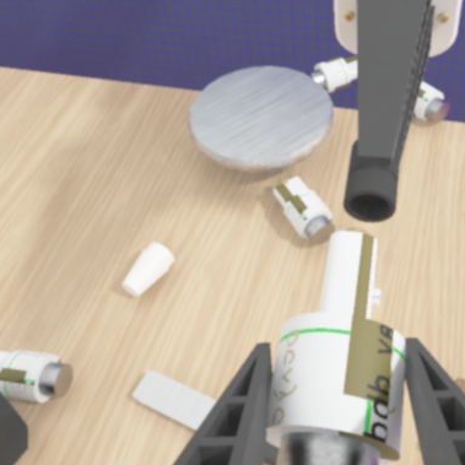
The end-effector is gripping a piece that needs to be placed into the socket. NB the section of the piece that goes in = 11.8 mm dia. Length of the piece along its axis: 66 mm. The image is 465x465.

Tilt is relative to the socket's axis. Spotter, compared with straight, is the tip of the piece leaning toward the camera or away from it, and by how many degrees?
Toward the camera, 2°

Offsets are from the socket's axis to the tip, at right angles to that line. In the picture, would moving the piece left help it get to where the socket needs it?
No

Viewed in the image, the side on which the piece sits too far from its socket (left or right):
Left

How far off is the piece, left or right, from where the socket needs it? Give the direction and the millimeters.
2.5 mm left

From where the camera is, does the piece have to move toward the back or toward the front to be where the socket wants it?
back
